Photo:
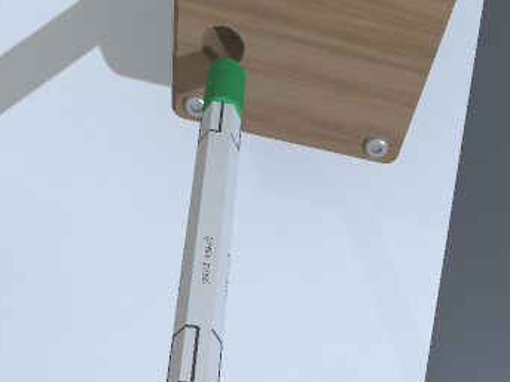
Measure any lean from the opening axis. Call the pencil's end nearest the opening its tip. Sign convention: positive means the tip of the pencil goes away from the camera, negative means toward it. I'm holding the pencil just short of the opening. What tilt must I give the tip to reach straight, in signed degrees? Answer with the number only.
-6
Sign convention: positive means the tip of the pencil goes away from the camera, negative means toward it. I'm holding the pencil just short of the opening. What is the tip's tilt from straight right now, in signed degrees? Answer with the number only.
6
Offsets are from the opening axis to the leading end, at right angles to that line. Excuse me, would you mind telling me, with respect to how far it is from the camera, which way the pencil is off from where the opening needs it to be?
Too far from the camera
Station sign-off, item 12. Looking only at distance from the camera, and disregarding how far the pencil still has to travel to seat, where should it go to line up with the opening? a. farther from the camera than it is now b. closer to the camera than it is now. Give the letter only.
b
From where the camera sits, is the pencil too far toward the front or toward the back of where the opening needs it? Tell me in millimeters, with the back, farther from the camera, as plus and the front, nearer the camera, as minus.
+2.3 mm
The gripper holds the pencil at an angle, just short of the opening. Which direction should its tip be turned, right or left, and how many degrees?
Right, 3 degrees
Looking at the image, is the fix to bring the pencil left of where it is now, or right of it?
The fix is to bring it left.
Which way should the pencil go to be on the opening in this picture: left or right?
left
